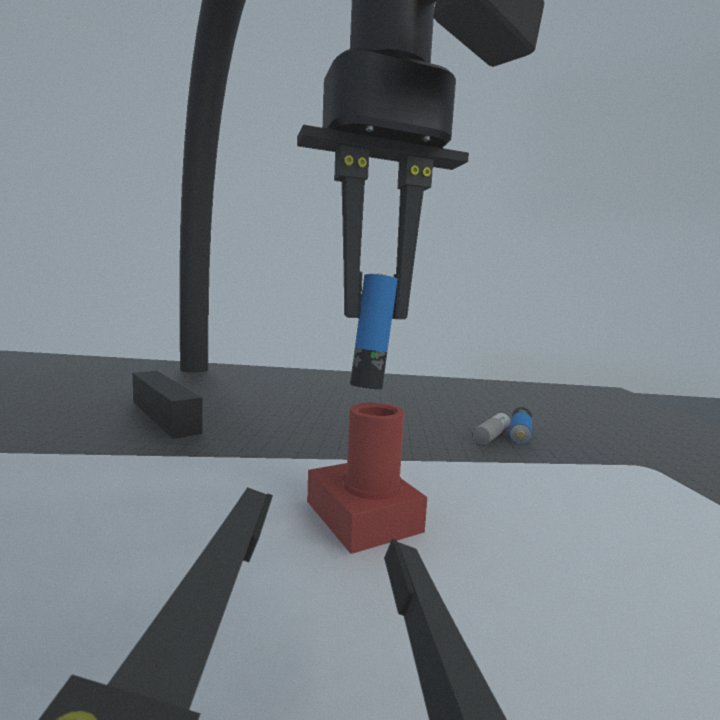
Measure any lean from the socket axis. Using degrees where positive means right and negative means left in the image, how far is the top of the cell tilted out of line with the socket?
5°

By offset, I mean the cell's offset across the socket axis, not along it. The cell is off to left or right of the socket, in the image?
Left

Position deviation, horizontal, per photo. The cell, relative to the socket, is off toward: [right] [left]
Left

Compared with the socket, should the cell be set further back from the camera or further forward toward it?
Further forward

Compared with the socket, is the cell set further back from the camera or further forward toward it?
Further back

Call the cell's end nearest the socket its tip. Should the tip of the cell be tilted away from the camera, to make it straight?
Yes

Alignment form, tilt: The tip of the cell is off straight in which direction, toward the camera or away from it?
The tip is off straight by 7° toward the camera.
